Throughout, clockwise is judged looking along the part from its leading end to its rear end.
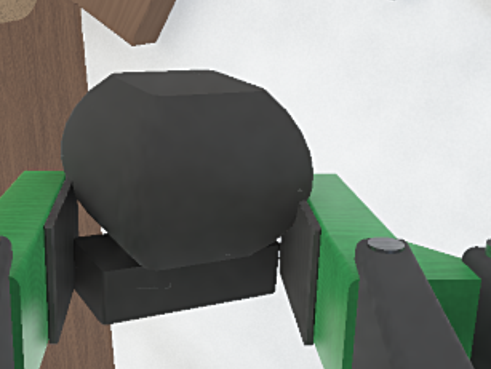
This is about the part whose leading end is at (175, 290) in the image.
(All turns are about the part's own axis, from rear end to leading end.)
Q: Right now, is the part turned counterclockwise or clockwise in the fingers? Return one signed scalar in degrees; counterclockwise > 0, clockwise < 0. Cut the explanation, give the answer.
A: -26

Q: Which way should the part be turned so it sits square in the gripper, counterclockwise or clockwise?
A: Counterclockwise
